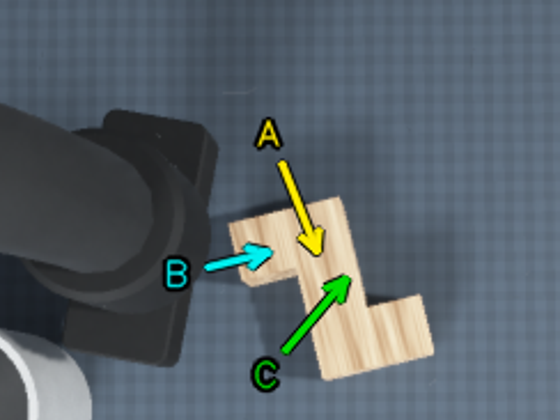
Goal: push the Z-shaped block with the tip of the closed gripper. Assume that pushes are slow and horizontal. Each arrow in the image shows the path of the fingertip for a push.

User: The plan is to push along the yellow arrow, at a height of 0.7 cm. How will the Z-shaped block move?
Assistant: It slides along with almost no turn.
